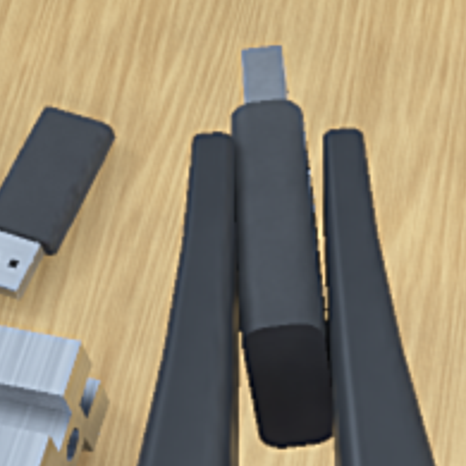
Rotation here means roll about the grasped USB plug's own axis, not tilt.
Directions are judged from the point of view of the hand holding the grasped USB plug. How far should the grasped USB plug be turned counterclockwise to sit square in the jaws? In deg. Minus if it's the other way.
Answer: -5
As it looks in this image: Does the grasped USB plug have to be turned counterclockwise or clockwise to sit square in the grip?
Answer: clockwise
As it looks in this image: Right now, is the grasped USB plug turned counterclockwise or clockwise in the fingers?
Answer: counterclockwise
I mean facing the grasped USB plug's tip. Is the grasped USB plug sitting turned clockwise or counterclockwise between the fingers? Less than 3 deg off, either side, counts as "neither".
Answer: clockwise
